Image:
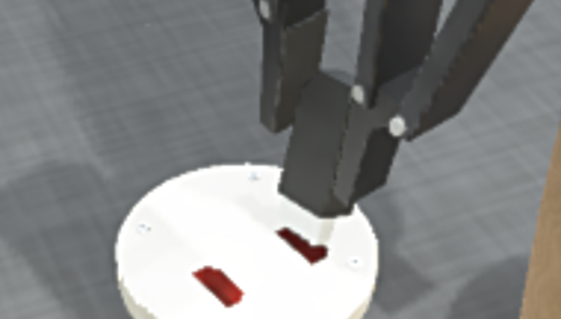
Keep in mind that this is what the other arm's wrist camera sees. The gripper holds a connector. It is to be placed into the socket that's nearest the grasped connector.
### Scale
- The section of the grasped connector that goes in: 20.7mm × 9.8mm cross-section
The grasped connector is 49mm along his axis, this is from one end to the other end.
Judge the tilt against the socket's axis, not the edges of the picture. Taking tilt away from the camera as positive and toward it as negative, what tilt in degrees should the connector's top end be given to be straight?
-20°
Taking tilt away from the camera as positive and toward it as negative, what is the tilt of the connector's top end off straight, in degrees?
+20°
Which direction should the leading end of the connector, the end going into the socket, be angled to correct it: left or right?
right
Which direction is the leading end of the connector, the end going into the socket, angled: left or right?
left
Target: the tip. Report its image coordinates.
(305, 231)
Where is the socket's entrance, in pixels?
(304, 243)
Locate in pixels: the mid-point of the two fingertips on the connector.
(321, 151)
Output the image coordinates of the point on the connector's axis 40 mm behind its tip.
(340, 109)
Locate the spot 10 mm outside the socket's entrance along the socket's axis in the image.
(307, 219)
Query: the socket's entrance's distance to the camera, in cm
32.5 cm
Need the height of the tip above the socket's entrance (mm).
5 mm
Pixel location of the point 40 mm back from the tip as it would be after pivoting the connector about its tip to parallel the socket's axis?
(319, 126)
